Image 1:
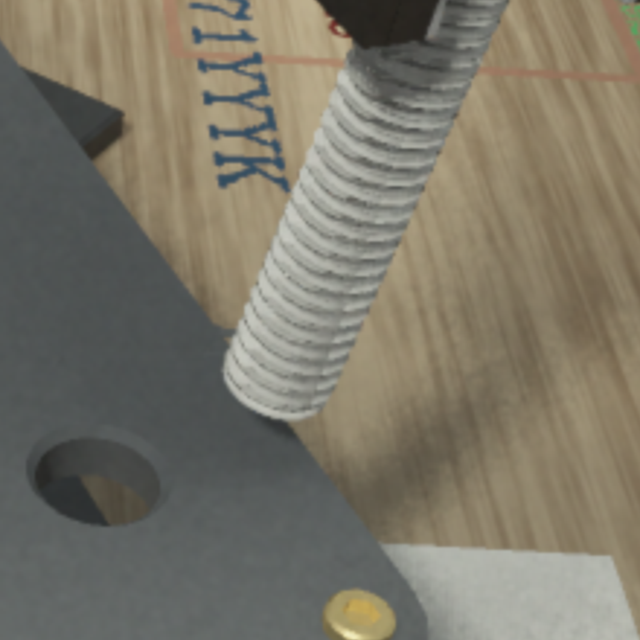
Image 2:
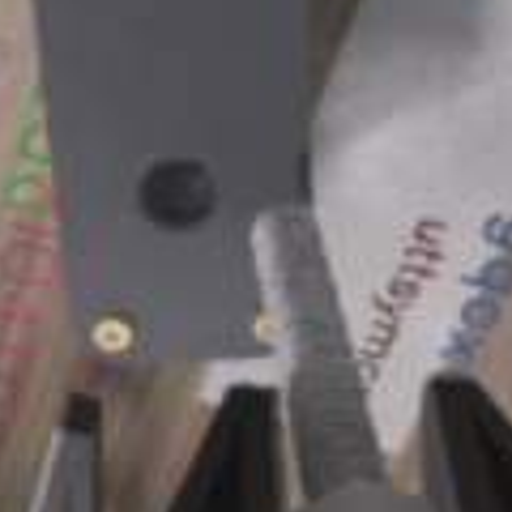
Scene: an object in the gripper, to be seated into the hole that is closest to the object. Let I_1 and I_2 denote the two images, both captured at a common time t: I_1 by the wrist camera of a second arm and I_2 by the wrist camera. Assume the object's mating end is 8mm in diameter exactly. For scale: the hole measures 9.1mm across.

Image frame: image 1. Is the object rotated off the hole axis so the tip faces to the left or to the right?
left
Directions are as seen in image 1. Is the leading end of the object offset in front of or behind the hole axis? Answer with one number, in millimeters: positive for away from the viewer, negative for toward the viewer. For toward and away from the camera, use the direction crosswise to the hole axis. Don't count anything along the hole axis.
+5.8
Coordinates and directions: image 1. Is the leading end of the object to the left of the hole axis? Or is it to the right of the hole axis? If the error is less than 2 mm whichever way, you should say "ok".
right
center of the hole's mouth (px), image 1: (98, 473)
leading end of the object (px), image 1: (274, 384)
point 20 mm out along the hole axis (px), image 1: (135, 257)
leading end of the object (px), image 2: (284, 230)
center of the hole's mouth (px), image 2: (179, 195)
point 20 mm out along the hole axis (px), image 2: (173, 287)
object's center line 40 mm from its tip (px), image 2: (345, 485)
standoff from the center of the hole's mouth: 6.7 mm
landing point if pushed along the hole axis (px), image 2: (282, 201)
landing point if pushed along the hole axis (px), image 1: (258, 451)
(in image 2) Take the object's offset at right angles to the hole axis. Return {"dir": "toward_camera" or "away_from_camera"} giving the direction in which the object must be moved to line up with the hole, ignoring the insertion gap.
{"dir": "toward_camera"}
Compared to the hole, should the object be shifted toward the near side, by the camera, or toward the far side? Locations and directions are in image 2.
Toward the near side, 0.9 mm.
